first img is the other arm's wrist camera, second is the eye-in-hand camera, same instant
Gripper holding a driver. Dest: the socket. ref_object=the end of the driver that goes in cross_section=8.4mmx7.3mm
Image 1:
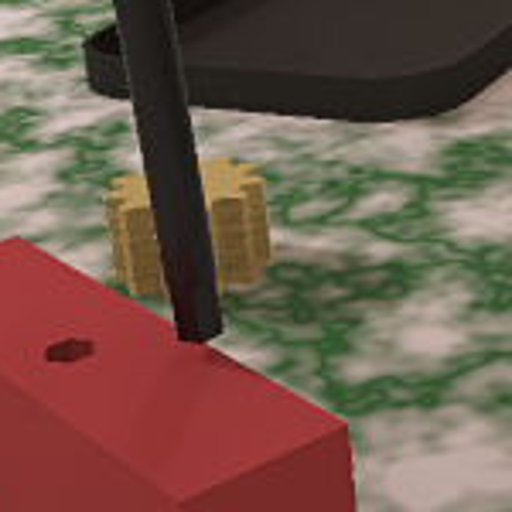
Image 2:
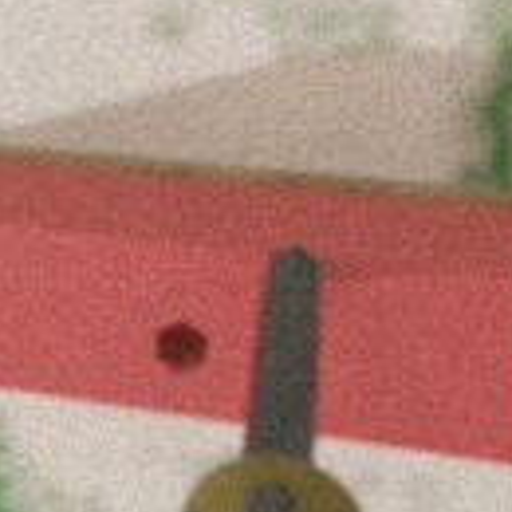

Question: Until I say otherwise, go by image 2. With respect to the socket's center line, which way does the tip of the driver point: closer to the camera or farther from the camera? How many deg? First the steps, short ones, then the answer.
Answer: If it were straight, the driver would be seen about 20° from end-on
It's seen about 25° from end-on
Its rear end leans 25 - 20 = 5° farther from the camera, so its tip points closer to the camera
Answer: closer, 5°

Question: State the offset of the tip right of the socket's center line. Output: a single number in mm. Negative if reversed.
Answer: +11.8

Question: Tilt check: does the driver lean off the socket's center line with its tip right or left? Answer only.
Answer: left

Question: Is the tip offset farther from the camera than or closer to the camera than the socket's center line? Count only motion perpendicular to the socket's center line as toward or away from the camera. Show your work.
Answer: Image 2: tip at (292, 268), socket at (181, 347)
Image 1: tip at (200, 332), socket at (69, 350)
Let g be the gap along the axis, d the offset away from image 2's camera, and s the offset to the right in image 2
s ≈ 11.8 mm
In image 2 it looks -16.5 mm out along the axis: 0.41 g + 0.91 d - 0.06 s = -16.5
In image 1 it looks -0.7 mm out along the axis: 0.9 g - 0.11 d - 0.42 s = -0.7
Solving: g = 2.5 mm, d = -18.5 mm
Answer: closer
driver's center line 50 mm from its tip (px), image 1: (149, 43)
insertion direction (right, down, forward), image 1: [0.11, 0.95, 0.30]
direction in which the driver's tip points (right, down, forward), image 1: [0.14, 0.91, 0.39]
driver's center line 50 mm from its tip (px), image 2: (278, 443)
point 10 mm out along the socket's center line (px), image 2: (171, 372)
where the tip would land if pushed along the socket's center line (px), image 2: (294, 262)
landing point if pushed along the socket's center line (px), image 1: (202, 346)
